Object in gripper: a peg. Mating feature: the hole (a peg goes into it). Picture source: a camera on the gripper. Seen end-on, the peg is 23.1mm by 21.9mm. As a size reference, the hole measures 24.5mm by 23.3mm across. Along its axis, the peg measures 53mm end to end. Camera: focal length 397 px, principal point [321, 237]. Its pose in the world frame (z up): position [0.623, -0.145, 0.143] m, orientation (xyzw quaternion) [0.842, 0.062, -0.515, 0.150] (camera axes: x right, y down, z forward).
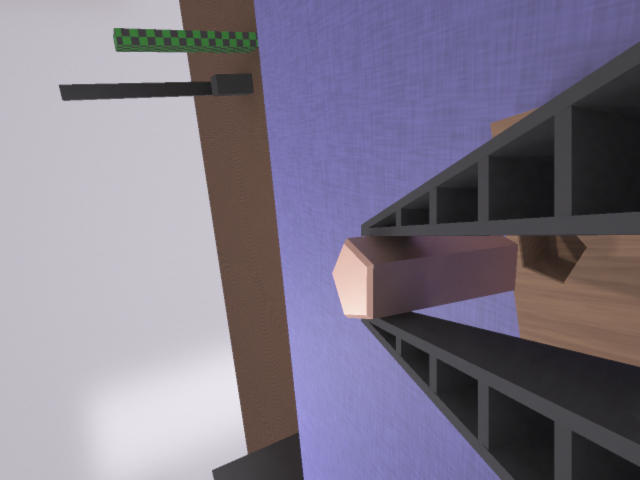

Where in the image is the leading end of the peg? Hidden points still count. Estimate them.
[493, 260]

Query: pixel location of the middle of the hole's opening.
[547, 246]

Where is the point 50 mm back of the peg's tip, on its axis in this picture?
[359, 281]

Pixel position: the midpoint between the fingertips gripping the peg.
[377, 272]

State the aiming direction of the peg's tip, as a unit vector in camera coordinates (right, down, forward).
[0.91, -0.09, 0.41]

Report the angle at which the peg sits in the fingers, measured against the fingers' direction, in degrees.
88°

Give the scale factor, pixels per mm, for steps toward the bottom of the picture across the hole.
3.0

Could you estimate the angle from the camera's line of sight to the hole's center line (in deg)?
37°

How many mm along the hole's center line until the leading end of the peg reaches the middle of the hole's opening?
22.7 mm

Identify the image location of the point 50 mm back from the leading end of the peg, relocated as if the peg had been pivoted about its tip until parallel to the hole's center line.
[364, 299]

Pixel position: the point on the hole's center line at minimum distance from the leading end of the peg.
[501, 260]

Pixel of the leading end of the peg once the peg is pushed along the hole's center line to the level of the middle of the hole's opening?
[538, 246]

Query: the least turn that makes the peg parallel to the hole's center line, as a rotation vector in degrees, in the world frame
[5, 3, 0]

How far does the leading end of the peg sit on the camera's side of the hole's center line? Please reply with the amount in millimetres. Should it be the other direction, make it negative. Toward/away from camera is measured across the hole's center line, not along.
-3.1

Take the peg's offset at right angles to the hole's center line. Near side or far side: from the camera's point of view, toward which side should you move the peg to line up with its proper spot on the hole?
Near side

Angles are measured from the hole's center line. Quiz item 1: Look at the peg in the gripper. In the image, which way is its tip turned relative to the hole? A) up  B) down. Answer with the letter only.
B

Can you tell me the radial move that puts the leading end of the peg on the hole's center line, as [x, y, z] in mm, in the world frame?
[3.1, 0.9, 0.0]

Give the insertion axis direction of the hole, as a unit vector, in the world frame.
[0.00, 0.00, -1.00]

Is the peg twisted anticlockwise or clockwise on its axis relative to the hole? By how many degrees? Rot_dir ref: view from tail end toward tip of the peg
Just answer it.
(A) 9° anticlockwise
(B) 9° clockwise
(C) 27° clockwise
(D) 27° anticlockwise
D

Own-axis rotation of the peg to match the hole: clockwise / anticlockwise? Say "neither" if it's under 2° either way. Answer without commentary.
Clockwise

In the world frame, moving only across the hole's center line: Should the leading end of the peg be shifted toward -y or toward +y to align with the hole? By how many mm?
+y, 0.9 mm
